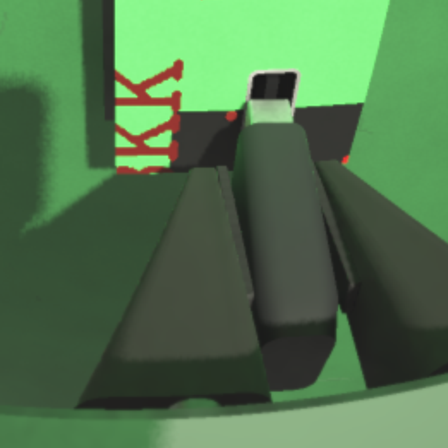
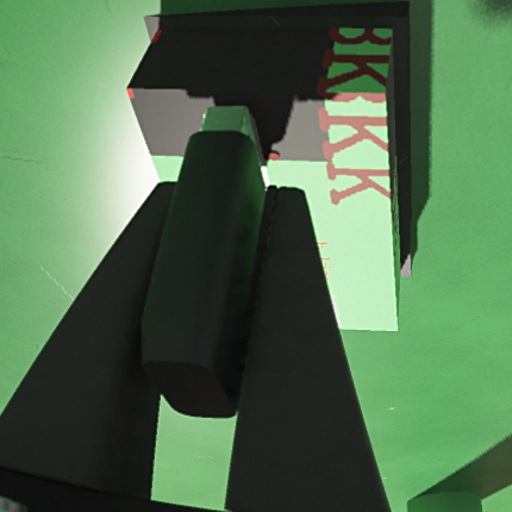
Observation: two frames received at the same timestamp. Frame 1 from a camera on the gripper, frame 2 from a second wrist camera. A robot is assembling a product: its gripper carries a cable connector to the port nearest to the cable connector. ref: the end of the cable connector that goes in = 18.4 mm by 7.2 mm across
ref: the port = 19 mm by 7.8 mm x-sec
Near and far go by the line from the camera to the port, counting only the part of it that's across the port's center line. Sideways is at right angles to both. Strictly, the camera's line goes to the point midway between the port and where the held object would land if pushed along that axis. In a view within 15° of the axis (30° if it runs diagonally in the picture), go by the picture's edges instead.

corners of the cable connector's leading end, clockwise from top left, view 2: (205, 105), (247, 104), (265, 181), (227, 181)

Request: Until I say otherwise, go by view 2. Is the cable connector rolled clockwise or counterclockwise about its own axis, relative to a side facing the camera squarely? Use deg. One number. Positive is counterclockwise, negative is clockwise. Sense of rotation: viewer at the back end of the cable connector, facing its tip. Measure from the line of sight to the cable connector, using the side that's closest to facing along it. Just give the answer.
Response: 20
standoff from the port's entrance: 1.8 mm
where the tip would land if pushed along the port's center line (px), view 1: (260, 129)

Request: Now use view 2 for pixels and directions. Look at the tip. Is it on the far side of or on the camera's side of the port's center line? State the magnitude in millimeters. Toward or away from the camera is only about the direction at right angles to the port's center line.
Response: camera's side, 4.1 mm
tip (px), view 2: (236, 145)
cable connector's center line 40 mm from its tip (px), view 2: (197, 354)
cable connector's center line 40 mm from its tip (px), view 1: (286, 331)
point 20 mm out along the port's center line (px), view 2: (212, 244)

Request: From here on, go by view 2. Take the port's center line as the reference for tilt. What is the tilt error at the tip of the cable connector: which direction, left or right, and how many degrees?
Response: Left, 3°

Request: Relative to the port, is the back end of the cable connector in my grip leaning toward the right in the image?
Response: Yes
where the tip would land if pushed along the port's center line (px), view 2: (238, 138)
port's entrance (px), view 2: (238, 154)
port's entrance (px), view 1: (268, 113)
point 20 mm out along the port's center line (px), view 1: (290, 197)
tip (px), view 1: (262, 136)

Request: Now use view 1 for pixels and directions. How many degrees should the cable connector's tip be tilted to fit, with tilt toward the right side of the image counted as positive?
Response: -4°

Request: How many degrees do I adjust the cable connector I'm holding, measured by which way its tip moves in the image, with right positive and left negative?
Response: -4°
